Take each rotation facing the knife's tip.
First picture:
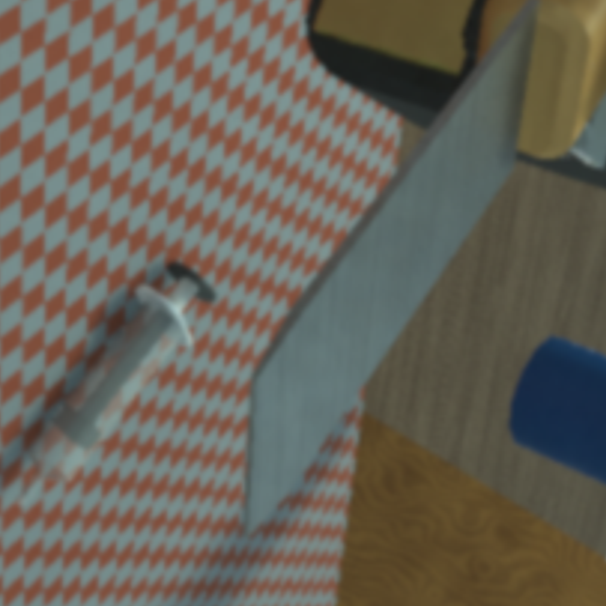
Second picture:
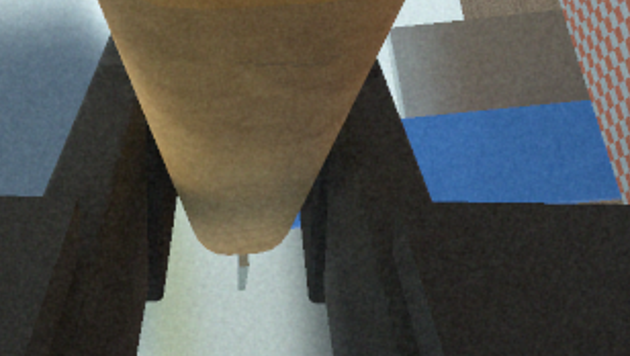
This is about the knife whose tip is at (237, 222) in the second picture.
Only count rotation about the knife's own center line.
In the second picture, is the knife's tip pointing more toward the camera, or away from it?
away

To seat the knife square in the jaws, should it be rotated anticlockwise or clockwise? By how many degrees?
anticlockwise, 4 degrees
